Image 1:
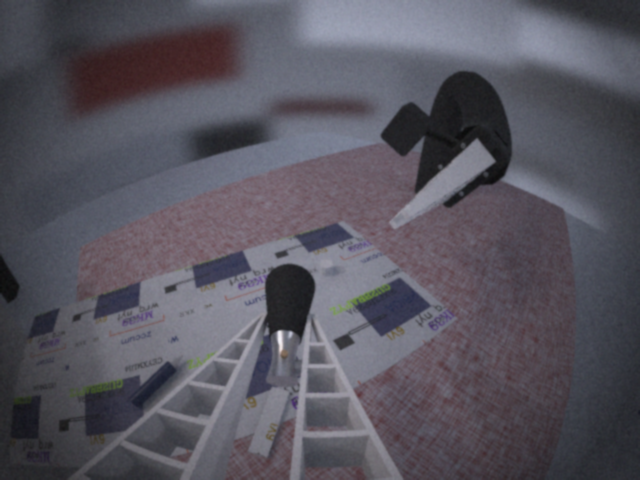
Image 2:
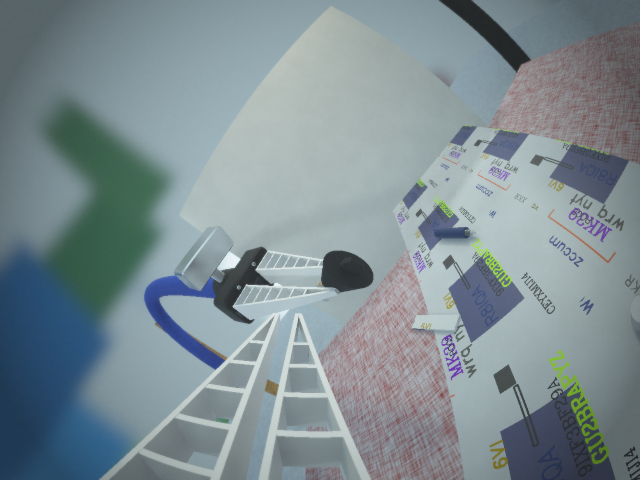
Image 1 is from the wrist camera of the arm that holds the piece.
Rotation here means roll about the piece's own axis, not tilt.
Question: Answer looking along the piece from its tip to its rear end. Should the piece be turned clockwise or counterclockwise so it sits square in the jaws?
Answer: Clockwise
